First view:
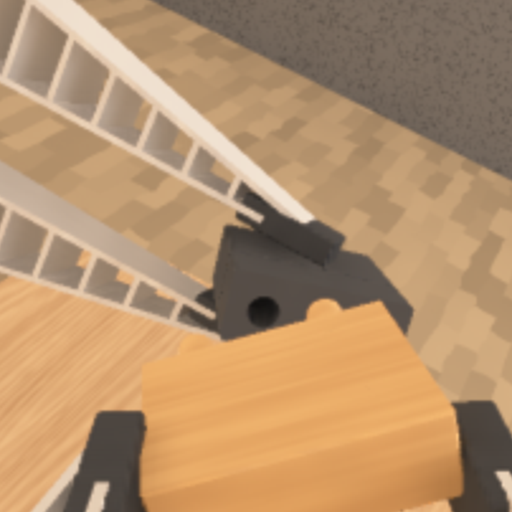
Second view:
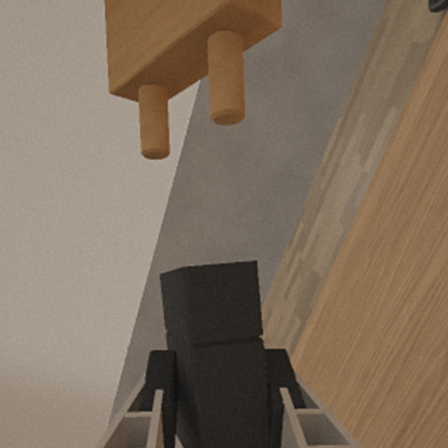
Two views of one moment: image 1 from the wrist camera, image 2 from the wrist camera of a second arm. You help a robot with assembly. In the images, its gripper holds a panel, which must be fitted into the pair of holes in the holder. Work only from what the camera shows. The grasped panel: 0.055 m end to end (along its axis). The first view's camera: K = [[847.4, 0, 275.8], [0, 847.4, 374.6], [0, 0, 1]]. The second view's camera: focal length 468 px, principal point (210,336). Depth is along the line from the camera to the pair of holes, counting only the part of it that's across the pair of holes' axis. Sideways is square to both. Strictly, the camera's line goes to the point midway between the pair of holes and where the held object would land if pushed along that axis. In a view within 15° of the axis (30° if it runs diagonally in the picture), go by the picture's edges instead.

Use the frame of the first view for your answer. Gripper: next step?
Tilt the panel's tail end 5 deg nearer to the camera, pivoting on its tip. Twist it 27 deg clockwise, as seen from its tail end. Shift the panel 11.6 mm to the right and 12.2 mm further from the camera. Then guide it straight in.
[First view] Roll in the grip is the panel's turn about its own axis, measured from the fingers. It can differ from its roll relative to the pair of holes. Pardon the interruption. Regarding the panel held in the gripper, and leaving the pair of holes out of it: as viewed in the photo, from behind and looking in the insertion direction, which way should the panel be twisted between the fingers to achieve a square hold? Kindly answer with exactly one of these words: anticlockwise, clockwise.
clockwise
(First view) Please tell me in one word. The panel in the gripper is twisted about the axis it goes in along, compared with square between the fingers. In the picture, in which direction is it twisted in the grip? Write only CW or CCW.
CCW
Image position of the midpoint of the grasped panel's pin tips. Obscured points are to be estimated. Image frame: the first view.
(260,331)
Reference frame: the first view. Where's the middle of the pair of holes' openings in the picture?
(317,323)
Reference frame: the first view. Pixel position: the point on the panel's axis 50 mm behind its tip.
(302,473)
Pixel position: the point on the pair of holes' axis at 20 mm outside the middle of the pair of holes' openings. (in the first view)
(332,353)
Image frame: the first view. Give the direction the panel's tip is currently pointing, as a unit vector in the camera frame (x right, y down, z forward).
[-0.13, -0.44, 0.89]
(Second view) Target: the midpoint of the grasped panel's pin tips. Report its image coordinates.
(188,139)
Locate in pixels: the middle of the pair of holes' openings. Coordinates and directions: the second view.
(201,268)
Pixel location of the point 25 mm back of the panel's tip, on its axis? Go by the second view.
(183,18)
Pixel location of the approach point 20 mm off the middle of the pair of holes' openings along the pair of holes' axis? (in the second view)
(193,187)
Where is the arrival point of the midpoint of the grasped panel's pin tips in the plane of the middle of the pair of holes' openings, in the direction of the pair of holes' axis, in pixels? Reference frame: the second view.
(200,265)
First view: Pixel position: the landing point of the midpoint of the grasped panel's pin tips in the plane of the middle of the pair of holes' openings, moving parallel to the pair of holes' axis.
(249,292)
